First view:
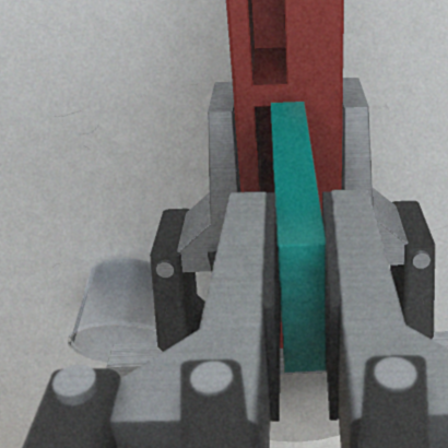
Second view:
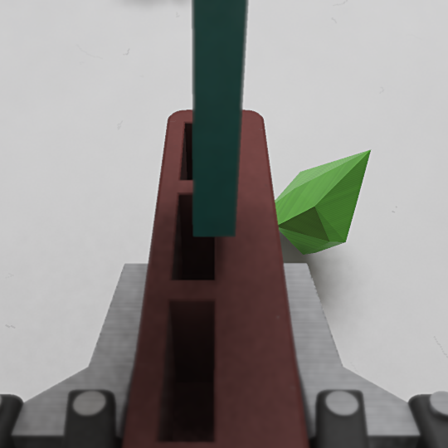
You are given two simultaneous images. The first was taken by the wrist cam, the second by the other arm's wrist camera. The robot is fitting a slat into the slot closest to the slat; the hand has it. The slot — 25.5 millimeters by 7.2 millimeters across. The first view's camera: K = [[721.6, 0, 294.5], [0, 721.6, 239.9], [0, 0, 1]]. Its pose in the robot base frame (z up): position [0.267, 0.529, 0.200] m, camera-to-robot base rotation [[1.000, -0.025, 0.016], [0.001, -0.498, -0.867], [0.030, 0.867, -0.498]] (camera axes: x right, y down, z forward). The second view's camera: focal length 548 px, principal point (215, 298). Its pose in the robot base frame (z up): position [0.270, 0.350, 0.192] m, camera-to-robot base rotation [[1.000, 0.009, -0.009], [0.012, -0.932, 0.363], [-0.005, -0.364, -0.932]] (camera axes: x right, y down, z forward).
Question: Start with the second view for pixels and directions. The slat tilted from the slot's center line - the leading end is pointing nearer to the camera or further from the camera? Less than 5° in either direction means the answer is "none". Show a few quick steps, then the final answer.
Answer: If it were straight, the slat would be seen about 56° from end-on
It's seen about 59° from end-on
Its rear end leans 59 - 56 = 3° further from the camera, so its leading end points nearer to the camera
Answer: none
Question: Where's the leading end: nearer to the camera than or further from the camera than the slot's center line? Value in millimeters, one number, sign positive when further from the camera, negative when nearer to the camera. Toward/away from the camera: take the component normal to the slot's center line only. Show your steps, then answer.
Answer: The second view: leading end at (214, 196), slot at (195, 232)
The first view: leading end at (289, 156), slot at (273, 158)
Let g be the gap along the axis, d the offset away from the second view's camera, and s the offset to the right in the second view
s ≈ 3.6 mm
In the second view it looks 6.2 mm out along the axis: 0.8 g + 0.61 d - 0.01 s = 6.2
In the first view it looks -0.5 mm out along the axis: 0.49 g - 0.87 d - 0.05 s = -0.5
Solving: g = 5.3 mm, d = 3.3 mm
Answer: 3.3
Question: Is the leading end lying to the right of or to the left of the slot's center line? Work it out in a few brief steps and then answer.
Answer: Leading end at (214, 196), slot at (195, 232)
Gap along the axis ≈ 5.3 mm
Pushed straight in, it lands at (214, 221)
Its miss has a component of 19.5 px to the right
Scale that way ≈ 5.42 px/mm
Offset = 19.5 / 5.42 = 3.6 mm
Answer: right
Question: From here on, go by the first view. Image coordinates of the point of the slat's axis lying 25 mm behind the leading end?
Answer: (294, 216)
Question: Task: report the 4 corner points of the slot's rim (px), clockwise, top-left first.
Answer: (254, 107), (287, 106), (291, 205), (260, 206)
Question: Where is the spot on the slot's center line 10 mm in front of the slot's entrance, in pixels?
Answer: (273, 181)
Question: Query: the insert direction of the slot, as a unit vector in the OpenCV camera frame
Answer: [-0.03, -0.58, 0.81]
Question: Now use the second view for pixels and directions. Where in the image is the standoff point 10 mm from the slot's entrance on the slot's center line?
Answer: (193, 185)
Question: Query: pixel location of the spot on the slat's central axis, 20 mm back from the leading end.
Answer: (216, 85)
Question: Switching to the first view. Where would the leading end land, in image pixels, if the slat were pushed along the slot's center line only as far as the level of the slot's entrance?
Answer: (288, 144)
